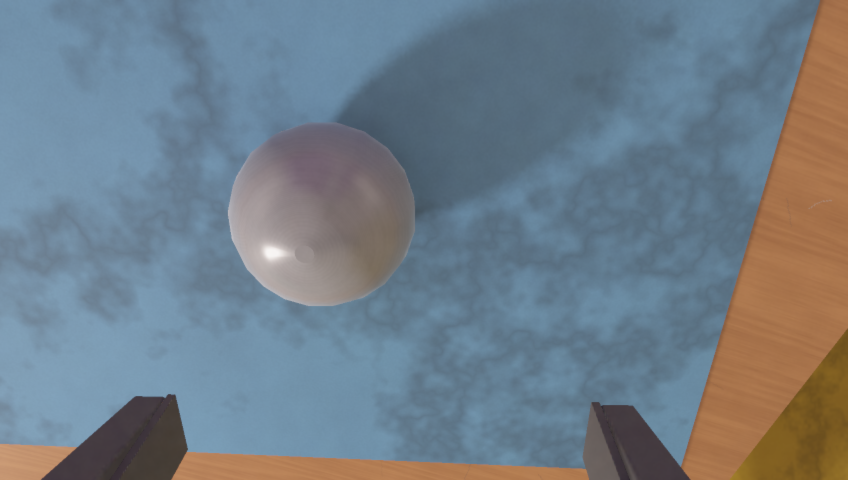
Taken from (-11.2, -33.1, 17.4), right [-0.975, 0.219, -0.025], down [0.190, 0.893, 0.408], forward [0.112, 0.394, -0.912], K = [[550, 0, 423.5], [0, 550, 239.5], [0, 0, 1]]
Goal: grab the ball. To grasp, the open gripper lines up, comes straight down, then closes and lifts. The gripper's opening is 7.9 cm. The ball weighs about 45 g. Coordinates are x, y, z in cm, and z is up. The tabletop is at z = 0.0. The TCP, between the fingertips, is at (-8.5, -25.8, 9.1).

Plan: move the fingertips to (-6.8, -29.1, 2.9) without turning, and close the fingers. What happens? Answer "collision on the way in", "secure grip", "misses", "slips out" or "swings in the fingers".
secure grip

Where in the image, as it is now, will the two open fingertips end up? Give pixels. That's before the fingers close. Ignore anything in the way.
(175, 184) and (457, 187)

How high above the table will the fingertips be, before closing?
2.9 cm

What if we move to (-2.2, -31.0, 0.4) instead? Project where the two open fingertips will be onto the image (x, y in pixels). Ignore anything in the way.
(50, 133) and (297, 135)
